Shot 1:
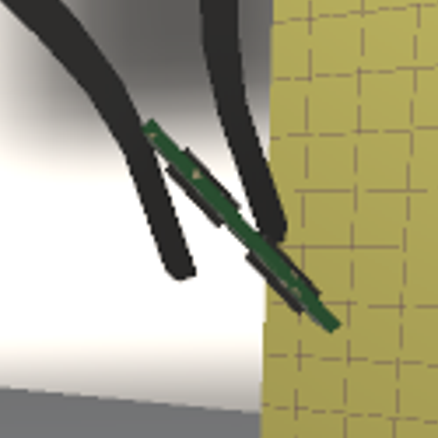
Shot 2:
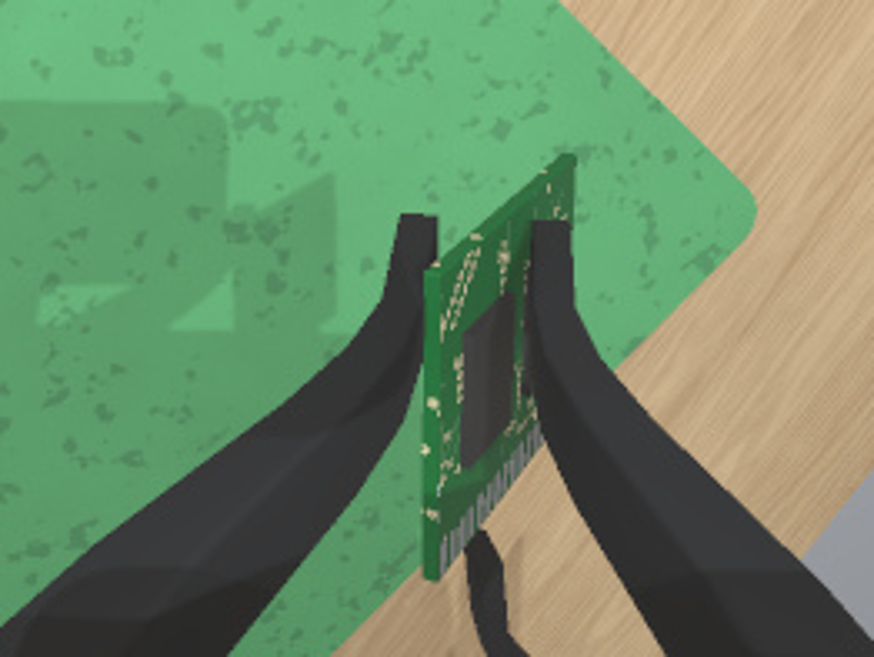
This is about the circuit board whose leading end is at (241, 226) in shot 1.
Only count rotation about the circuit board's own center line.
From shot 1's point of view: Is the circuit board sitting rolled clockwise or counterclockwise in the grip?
Counterclockwise

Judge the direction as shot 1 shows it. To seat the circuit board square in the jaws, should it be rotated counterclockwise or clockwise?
Clockwise

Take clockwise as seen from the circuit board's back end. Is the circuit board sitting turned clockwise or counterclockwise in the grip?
Clockwise
